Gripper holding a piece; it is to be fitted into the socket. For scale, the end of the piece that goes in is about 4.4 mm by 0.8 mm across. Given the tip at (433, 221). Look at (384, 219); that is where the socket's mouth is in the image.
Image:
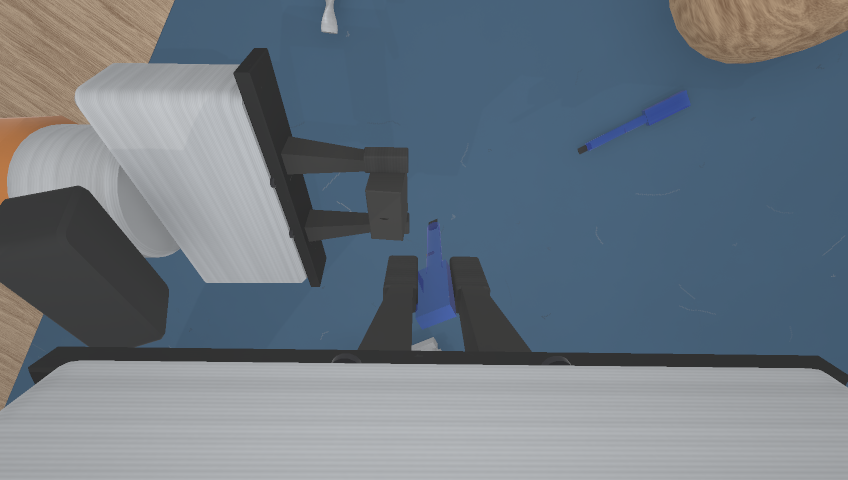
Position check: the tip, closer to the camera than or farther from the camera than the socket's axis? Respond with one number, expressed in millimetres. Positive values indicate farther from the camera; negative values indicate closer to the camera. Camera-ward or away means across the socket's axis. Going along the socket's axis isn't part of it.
-13.7

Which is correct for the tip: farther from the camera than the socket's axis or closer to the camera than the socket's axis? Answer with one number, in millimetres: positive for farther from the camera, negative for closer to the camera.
-13.7

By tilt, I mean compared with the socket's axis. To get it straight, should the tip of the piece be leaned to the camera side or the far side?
Lean it 23.2° to the camera side.

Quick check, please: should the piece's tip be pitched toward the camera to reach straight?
Yes

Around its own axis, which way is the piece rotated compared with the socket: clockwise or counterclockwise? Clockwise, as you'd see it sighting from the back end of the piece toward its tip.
Counterclockwise

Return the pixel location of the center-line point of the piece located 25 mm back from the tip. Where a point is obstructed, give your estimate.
(433, 245)

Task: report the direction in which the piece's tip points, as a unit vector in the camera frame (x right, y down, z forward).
[0.01, -0.40, 0.92]

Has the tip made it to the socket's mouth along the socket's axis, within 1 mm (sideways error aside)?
No

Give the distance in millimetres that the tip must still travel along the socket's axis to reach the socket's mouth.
10.3 mm

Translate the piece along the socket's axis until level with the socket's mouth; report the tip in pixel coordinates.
(434, 205)
